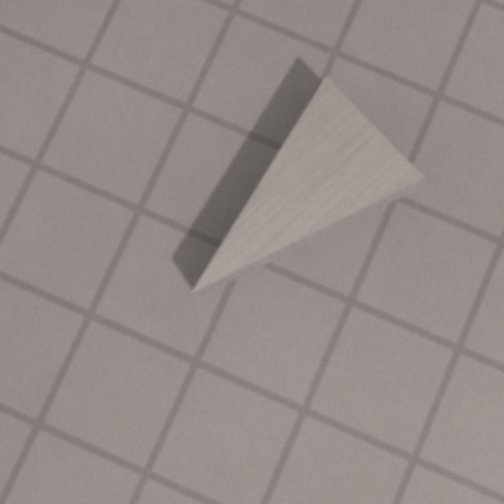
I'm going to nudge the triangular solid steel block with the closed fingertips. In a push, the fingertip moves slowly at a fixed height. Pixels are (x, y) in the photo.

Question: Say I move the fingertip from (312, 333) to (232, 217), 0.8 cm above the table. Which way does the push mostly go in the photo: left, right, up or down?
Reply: up

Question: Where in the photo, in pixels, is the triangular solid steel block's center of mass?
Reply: (313, 187)

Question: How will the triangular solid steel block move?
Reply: It slides, and turns clockwise by about 35° (seen from above).
